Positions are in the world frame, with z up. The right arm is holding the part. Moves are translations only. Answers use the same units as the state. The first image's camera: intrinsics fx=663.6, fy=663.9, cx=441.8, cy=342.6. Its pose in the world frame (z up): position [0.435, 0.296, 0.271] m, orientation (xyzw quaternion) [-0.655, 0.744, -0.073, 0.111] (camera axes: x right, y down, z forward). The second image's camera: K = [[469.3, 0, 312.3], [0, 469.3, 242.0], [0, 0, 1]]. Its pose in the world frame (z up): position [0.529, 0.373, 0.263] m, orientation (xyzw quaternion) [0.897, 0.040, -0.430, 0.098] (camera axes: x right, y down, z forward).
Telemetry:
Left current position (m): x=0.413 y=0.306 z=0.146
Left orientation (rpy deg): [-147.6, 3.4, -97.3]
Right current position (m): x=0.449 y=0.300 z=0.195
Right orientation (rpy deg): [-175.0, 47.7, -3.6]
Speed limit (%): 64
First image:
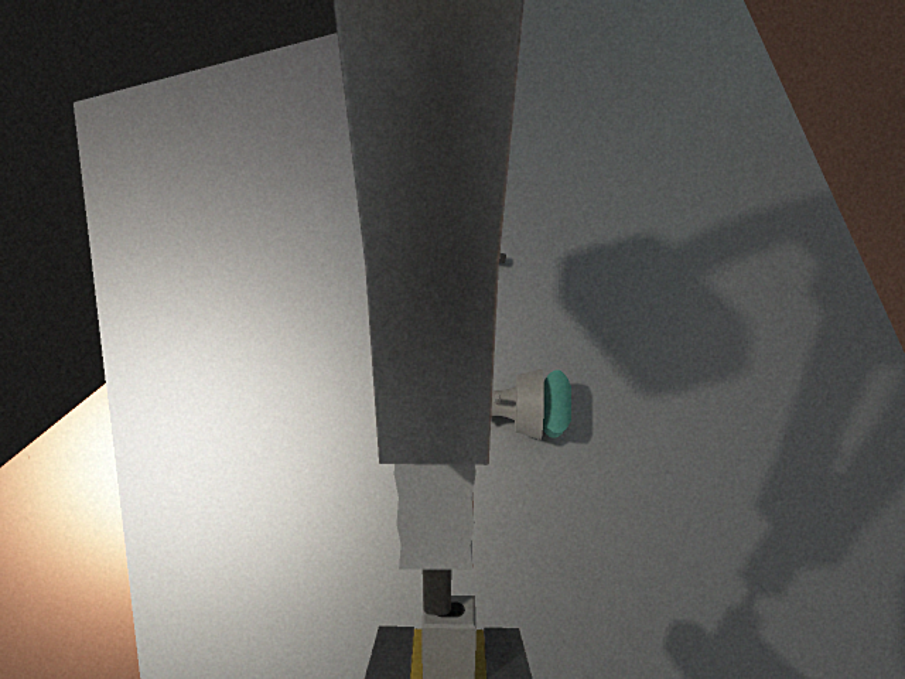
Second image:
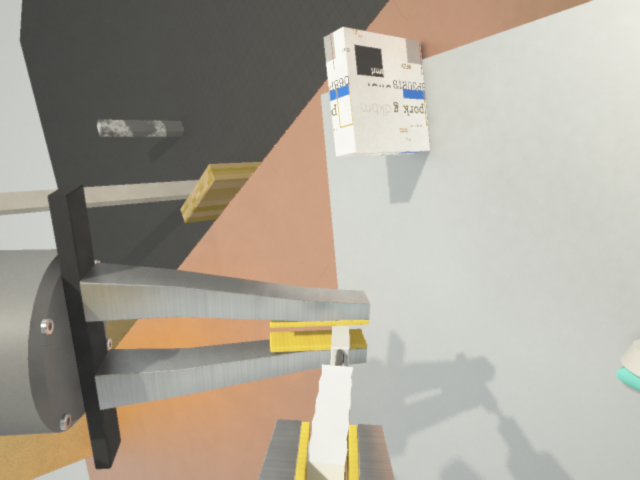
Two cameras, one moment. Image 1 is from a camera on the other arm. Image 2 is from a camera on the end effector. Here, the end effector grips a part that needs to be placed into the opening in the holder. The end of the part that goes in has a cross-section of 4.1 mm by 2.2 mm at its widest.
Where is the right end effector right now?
x=0.449 y=0.300 z=0.195
